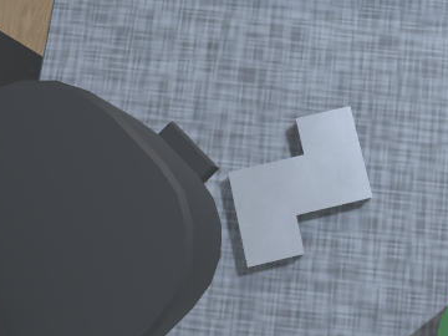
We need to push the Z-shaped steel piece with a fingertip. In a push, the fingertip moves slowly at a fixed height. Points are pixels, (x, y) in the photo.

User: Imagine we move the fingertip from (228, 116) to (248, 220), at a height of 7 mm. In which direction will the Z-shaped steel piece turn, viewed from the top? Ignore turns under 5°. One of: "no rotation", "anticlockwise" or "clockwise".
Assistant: anticlockwise
